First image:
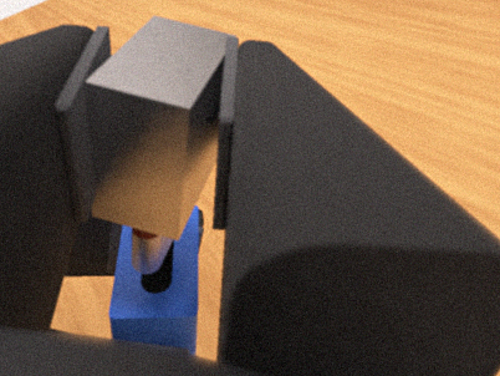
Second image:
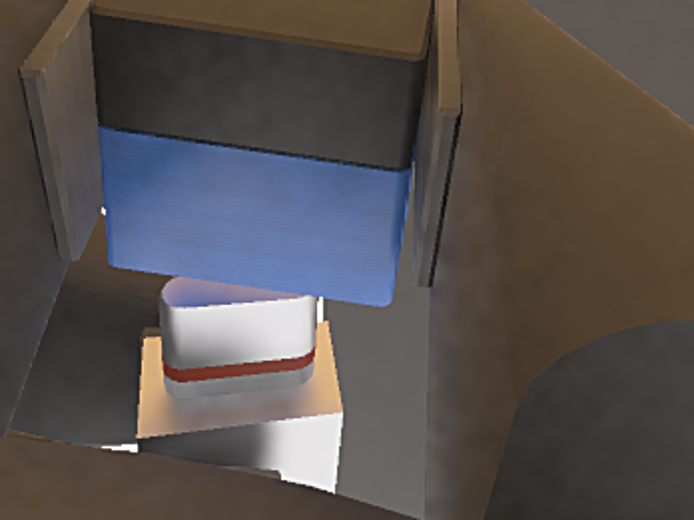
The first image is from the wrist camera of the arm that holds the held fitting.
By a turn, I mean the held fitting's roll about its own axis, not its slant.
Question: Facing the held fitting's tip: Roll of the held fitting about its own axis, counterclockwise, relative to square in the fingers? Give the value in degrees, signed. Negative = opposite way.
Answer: 14
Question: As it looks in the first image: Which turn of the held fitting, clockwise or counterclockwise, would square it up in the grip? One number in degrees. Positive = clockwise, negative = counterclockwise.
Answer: -14
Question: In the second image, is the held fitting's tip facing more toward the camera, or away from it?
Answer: Toward
